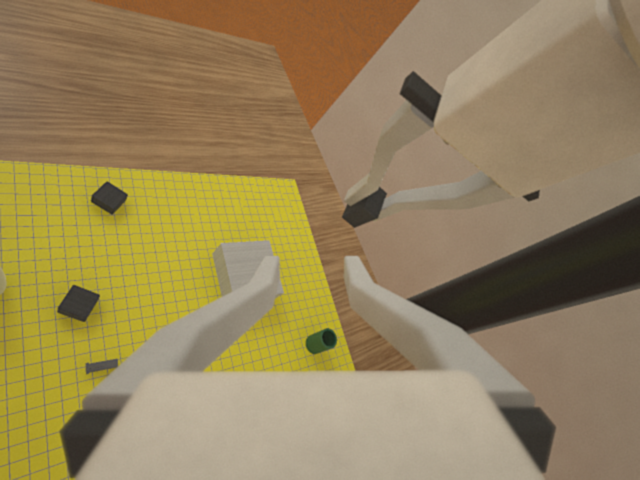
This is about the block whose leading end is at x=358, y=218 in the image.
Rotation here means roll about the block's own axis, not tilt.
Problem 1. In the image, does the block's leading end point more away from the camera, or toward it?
Toward
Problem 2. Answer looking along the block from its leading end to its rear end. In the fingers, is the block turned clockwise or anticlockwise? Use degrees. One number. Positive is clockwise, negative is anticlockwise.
6
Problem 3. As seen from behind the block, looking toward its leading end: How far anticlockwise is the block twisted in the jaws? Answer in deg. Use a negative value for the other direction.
6
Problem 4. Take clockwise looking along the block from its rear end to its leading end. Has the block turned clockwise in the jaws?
No
